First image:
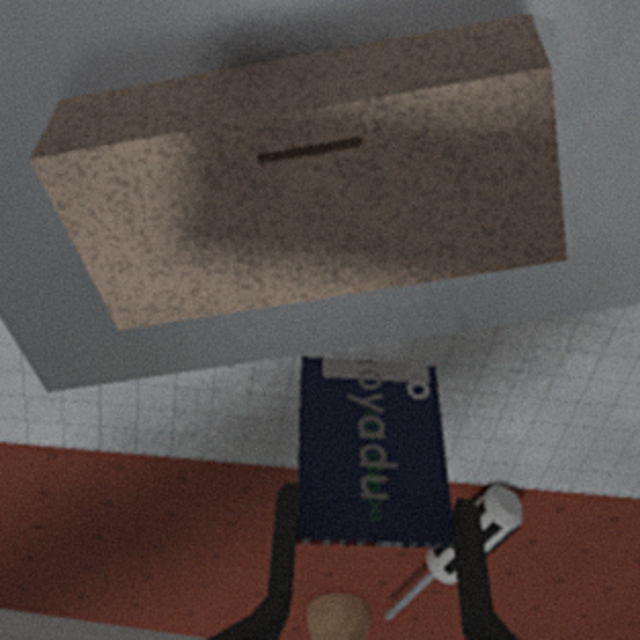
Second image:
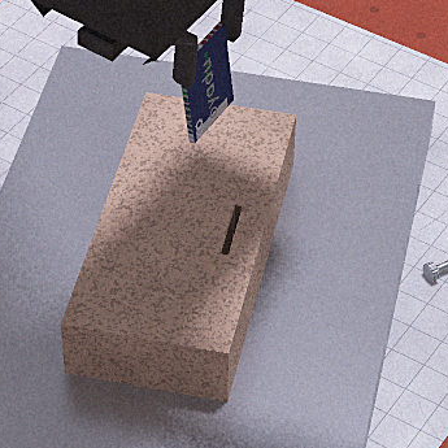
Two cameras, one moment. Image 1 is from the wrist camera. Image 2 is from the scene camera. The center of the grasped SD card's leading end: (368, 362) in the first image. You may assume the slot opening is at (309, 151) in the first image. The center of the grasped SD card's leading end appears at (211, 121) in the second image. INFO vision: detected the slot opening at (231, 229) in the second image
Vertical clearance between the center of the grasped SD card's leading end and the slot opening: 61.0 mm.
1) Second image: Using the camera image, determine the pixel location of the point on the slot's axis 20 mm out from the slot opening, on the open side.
(232, 188)
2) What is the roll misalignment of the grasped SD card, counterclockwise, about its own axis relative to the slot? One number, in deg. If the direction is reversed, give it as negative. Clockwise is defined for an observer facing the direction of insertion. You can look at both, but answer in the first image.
-20
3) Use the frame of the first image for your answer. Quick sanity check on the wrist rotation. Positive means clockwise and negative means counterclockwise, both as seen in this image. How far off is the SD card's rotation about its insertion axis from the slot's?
20°
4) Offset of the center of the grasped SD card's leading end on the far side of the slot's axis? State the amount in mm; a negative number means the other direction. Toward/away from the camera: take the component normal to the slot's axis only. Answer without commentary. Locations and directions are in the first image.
+2.5
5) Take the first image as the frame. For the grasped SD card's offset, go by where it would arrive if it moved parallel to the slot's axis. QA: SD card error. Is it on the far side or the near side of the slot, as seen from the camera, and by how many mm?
Far side, 2.5 mm
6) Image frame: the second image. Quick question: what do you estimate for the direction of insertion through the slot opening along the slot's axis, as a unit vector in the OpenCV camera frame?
[0.02, 0.66, 0.75]
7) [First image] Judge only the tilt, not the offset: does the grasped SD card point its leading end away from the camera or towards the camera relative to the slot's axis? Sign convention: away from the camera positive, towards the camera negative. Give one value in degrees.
-6
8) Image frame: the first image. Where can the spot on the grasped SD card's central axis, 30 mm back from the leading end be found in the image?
(375, 530)
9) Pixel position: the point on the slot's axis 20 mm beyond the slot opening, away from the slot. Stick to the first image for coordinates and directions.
(306, 205)
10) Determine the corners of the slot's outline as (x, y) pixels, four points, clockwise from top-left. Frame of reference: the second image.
(235, 204), (242, 205), (228, 254), (220, 252)
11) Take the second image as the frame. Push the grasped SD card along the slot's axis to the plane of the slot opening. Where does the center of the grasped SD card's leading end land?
(210, 249)
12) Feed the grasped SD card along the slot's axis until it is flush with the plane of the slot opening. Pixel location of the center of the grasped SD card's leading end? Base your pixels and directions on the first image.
(362, 160)
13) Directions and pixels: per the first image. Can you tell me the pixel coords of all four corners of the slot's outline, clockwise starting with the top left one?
(256, 155), (360, 137), (362, 146), (259, 164)
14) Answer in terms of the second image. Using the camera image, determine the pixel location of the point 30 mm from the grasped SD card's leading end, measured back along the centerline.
(202, 48)
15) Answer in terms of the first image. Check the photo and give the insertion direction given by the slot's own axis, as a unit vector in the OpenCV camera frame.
[-0.02, -0.58, 0.82]
